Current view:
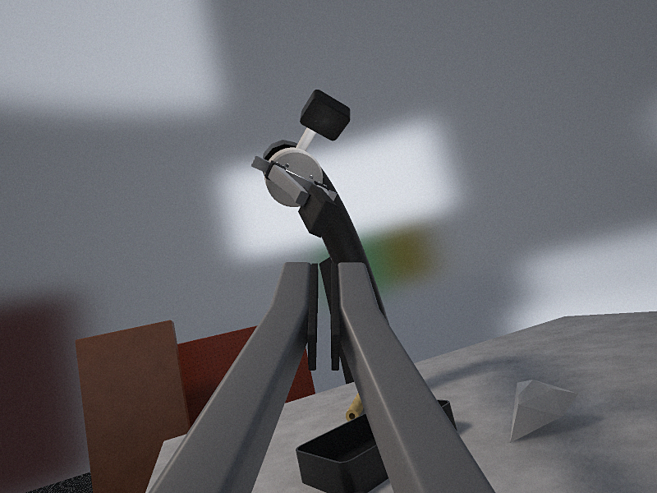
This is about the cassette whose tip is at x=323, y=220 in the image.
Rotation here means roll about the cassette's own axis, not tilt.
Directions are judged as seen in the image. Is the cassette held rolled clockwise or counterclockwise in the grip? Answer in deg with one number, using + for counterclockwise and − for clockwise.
0.0
